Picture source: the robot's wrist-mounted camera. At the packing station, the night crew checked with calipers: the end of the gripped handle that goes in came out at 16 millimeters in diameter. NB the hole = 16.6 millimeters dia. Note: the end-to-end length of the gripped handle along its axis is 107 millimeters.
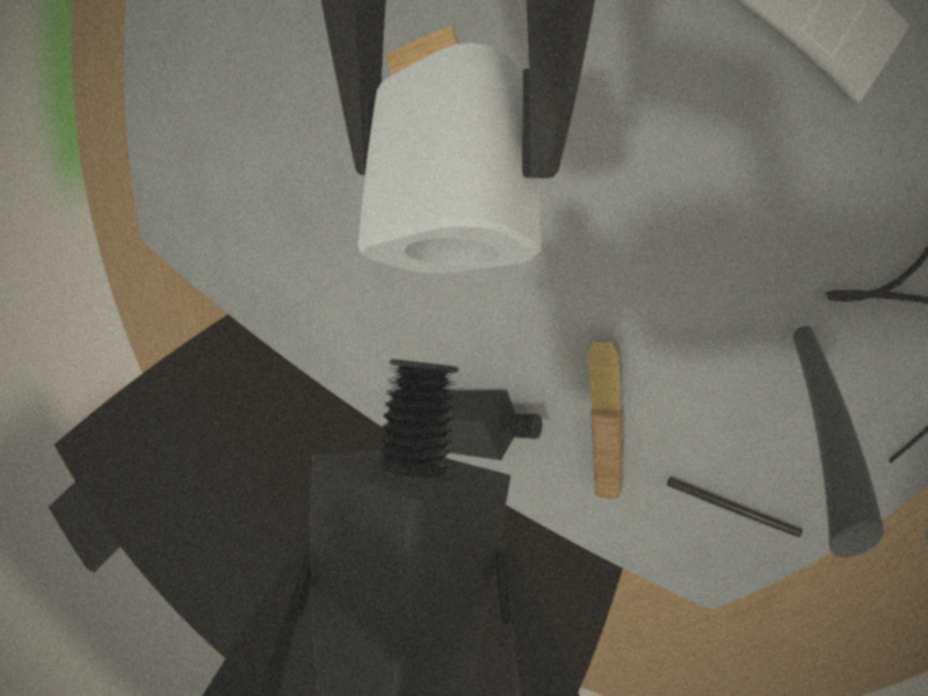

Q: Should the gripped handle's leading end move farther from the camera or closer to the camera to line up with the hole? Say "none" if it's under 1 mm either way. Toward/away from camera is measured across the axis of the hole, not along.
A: closer
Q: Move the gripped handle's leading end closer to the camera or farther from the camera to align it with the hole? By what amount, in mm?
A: 21 mm closer
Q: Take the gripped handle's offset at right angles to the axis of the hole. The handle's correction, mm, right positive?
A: 4 mm
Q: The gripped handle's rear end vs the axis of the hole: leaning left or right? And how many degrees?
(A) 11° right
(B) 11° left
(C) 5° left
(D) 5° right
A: C
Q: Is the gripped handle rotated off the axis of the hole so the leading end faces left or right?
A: right
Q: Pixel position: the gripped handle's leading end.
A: (424, 362)
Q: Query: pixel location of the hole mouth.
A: (451, 253)
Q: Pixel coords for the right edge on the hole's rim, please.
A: (498, 255)
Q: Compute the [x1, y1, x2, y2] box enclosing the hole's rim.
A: [404, 238, 499, 265]
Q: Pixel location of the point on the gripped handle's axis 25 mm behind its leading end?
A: (412, 474)
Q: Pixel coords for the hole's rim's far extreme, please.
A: (449, 264)
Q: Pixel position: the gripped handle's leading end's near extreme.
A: (423, 362)
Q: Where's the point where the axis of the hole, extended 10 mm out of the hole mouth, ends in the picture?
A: (449, 309)
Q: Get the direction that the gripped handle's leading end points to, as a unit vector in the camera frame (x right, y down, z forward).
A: [0.11, -0.99, 0.06]
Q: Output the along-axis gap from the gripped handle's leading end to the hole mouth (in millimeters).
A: 19
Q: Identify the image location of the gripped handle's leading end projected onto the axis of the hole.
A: (447, 361)
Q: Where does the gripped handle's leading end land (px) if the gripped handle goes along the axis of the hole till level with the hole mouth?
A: (427, 278)
